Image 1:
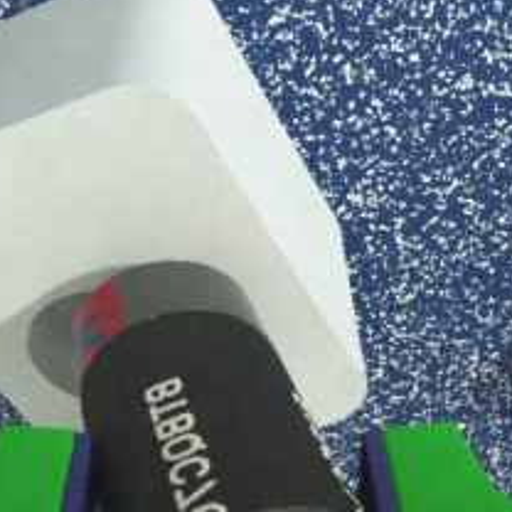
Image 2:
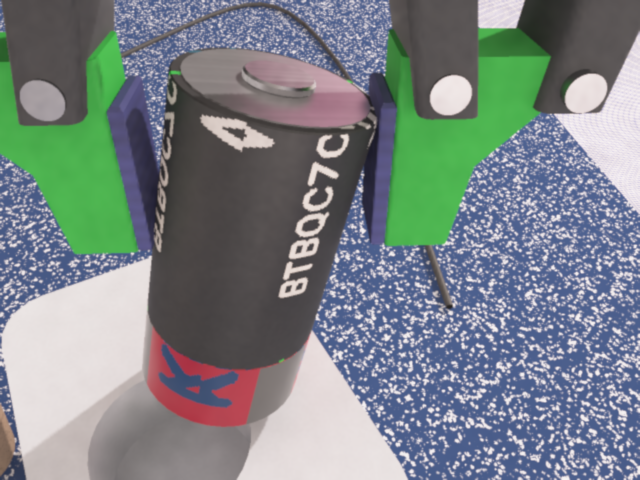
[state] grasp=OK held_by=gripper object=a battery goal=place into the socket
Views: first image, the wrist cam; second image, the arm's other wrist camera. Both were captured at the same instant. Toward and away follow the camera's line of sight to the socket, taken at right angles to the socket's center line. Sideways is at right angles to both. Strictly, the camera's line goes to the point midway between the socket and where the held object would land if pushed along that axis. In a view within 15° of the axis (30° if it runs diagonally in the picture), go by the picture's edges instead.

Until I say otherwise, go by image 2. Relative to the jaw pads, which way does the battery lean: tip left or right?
left
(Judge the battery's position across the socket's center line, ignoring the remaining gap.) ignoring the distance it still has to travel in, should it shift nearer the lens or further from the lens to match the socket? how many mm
nearer the lens, 7 mm
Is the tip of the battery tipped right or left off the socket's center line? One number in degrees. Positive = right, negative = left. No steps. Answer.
-16
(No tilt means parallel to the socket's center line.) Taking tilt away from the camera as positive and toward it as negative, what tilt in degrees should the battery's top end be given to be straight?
-5°
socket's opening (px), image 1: (113, 352)
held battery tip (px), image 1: (164, 336)
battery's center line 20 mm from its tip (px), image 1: (194, 423)
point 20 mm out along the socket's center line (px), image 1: (100, 451)
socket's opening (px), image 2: (171, 440)
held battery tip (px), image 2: (221, 363)
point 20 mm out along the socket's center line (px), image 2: (146, 375)
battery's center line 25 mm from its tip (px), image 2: (245, 246)
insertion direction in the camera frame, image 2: [-0.02, 0.71, 0.71]
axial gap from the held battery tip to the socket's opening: 6 mm
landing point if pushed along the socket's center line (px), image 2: (225, 383)
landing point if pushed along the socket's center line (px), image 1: (166, 306)
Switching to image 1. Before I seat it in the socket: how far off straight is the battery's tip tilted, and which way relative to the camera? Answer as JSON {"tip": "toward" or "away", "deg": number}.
{"tip": "away", "deg": 12}
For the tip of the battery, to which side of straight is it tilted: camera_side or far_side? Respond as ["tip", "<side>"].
["tip", "far_side"]
